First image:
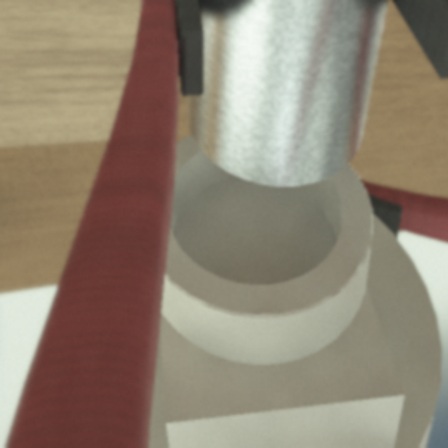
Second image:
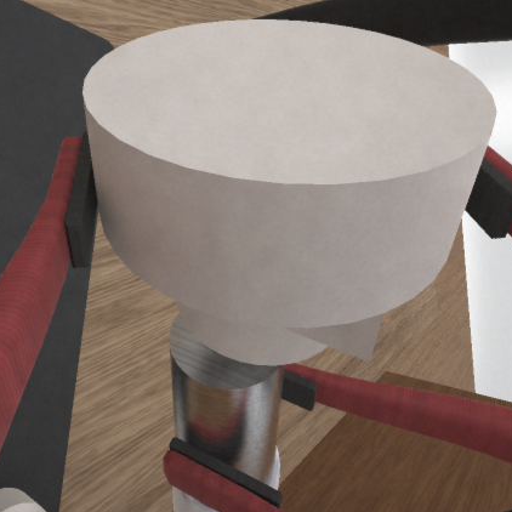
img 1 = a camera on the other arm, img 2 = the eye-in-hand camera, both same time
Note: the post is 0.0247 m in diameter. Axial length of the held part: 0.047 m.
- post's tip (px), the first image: (273, 114)
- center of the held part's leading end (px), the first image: (253, 203)
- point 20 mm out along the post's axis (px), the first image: (265, 204)
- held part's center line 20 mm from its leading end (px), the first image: (253, 286)
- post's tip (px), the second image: (227, 336)
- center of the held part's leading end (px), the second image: (258, 291)
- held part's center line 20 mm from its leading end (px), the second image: (265, 212)
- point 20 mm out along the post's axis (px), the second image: (228, 263)
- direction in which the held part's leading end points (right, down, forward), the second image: [0.01, 0.86, 0.51]
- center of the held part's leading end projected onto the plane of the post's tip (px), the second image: (256, 334)
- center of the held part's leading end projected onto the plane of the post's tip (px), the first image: (257, 144)
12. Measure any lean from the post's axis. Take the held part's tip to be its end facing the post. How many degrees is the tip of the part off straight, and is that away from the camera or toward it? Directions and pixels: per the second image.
3°, away from the camera
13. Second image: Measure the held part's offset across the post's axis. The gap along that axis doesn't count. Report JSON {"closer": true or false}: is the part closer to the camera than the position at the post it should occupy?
{"closer": false}
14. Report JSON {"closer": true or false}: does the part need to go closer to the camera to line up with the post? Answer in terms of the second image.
{"closer": true}
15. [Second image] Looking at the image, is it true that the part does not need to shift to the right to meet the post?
Yes
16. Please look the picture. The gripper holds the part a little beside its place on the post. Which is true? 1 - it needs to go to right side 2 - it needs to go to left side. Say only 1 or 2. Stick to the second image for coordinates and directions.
2
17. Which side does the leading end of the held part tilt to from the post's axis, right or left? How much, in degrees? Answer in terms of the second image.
1 degree left
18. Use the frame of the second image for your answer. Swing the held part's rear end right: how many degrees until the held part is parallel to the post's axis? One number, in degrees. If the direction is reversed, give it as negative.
-1
